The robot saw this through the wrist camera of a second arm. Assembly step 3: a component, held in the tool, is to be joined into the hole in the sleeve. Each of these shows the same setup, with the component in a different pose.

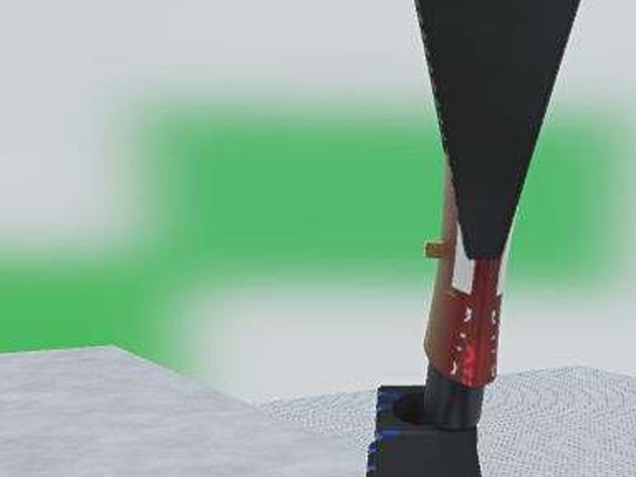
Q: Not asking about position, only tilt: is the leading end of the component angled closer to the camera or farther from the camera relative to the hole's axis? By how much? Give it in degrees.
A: Closer, 4 deg
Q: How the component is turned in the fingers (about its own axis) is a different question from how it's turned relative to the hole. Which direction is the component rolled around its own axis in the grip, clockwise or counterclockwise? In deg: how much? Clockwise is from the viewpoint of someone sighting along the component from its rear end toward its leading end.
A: Counterclockwise, 6 deg
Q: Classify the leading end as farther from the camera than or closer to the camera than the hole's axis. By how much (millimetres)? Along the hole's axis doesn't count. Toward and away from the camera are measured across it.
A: Closer, 4.3 mm
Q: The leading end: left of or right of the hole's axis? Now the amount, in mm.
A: Right, 3.9 mm

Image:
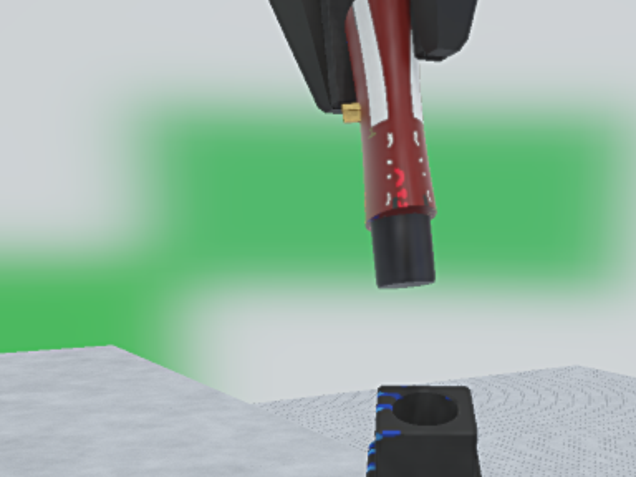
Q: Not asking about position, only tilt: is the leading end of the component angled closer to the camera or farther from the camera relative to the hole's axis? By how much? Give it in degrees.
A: Closer, 20 deg
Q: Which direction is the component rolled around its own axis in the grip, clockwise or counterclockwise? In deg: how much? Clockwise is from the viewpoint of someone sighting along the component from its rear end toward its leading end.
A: Clockwise, 25 deg
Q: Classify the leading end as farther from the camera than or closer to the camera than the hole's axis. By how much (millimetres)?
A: 0.0 mm
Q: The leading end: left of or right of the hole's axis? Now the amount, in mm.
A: Left, 3.1 mm

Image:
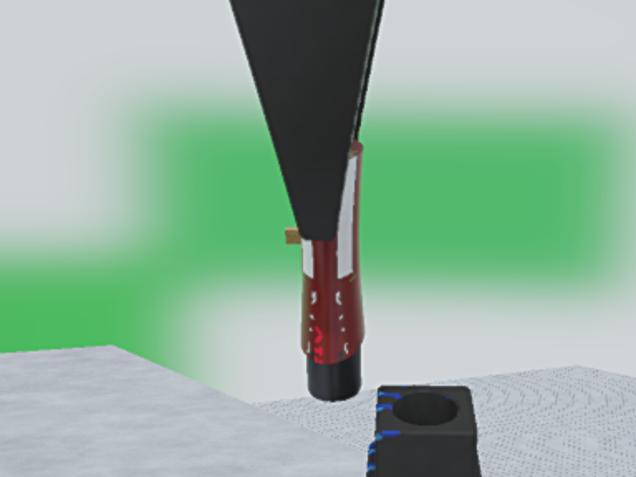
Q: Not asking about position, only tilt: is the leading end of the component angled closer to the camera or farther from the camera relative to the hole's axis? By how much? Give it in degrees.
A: 0 deg
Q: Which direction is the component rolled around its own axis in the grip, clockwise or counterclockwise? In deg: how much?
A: 0 deg
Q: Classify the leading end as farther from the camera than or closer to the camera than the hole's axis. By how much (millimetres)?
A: Farther, 6.8 mm
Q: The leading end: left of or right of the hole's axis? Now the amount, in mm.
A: Left, 14.0 mm

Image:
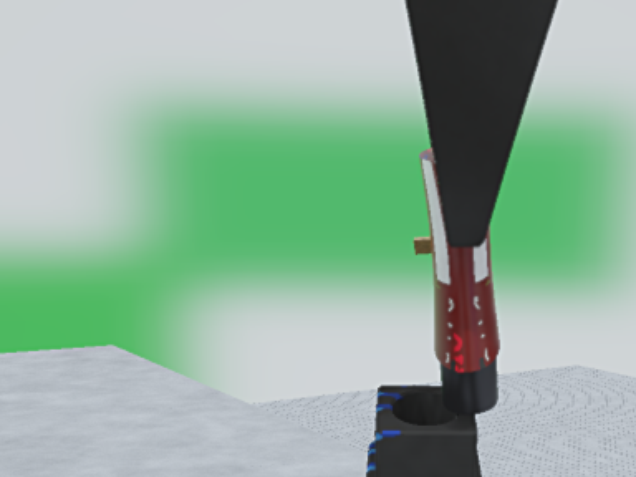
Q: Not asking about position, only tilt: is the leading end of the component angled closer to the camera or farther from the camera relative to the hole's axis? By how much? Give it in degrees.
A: Closer, 3 deg
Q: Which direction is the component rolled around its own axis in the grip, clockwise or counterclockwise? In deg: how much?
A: Clockwise, 3 deg
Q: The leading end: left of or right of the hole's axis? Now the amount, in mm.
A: Right, 6.8 mm

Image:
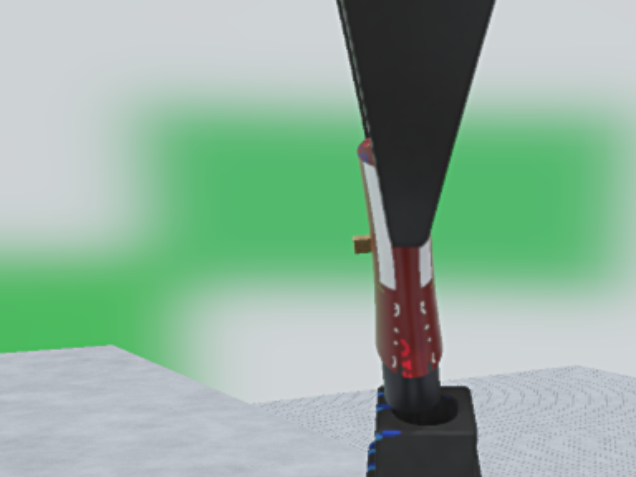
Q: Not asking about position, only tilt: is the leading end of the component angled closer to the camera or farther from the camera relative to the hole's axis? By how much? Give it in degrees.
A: Farther, 2 deg
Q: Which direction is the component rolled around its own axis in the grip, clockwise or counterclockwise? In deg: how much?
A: Clockwise, 1 deg
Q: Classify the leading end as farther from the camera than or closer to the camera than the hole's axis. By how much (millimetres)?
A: Closer, 0.1 mm
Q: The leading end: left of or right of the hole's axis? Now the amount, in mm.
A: Left, 1.9 mm

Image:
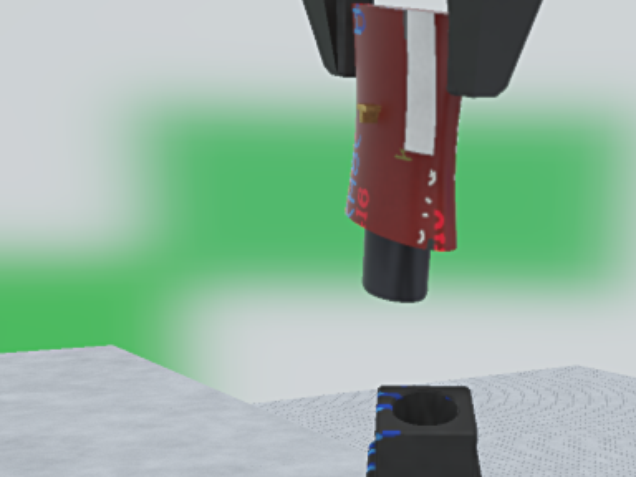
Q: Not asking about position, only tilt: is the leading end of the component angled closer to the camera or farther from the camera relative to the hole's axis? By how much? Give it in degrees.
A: 0 deg
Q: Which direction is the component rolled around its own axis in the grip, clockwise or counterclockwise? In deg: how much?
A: Clockwise, 1 deg
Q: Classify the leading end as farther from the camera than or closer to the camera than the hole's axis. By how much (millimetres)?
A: Closer, 0.1 mm
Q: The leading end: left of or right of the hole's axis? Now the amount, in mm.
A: Left, 4.8 mm

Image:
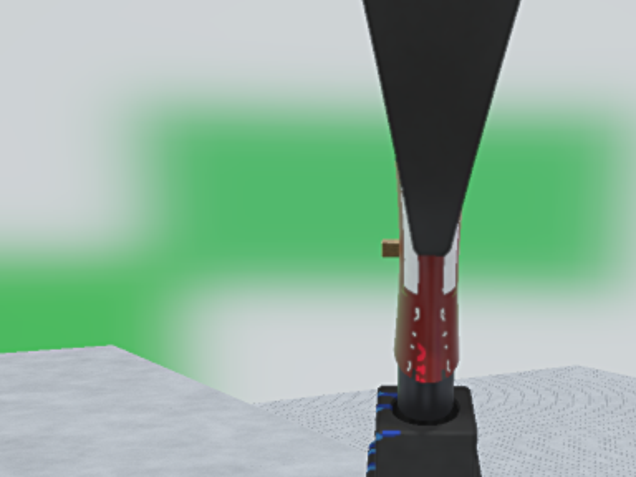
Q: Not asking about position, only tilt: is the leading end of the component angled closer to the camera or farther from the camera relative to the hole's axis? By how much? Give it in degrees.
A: 0 deg
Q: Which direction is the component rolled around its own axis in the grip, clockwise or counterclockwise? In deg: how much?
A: 0 deg
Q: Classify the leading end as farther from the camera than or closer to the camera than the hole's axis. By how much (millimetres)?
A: 0.0 mm
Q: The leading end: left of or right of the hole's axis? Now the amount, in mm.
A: 0.0 mm

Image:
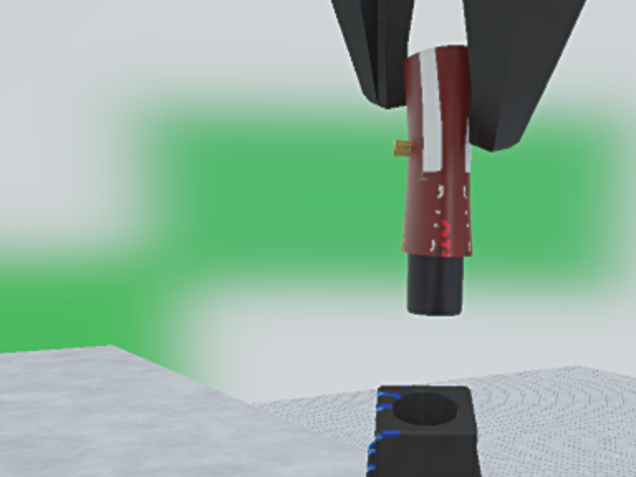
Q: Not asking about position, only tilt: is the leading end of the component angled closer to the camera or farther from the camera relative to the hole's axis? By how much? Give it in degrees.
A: Closer, 12 deg
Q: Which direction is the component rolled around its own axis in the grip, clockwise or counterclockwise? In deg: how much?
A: Clockwise, 28 deg
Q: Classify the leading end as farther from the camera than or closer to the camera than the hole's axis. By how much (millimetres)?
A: Farther, 9.1 mm
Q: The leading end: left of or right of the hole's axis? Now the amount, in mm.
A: Right, 1.0 mm
